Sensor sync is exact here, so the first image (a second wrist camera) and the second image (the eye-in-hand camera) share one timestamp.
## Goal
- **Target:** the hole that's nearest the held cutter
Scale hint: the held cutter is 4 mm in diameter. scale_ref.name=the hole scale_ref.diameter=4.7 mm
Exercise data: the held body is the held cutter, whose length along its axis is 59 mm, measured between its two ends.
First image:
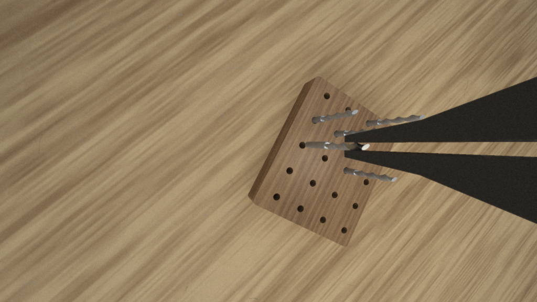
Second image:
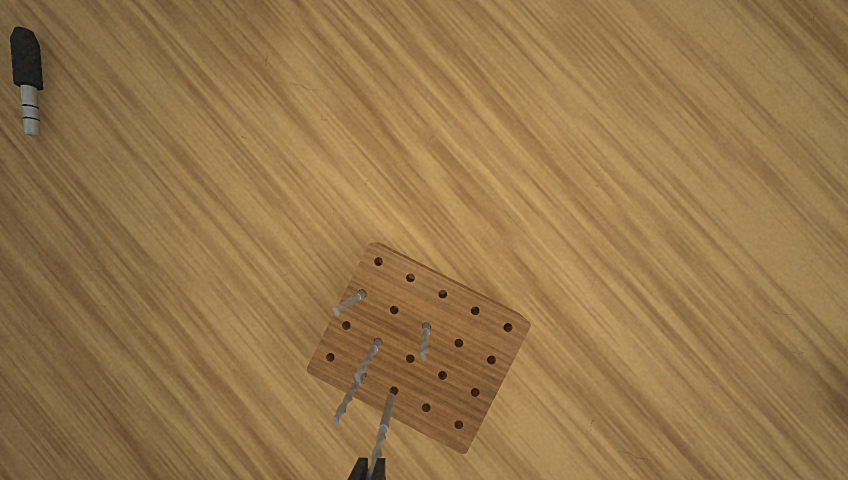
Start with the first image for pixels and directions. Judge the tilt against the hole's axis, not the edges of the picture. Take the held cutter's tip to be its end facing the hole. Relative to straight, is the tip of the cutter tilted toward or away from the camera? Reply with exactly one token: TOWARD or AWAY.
AWAY
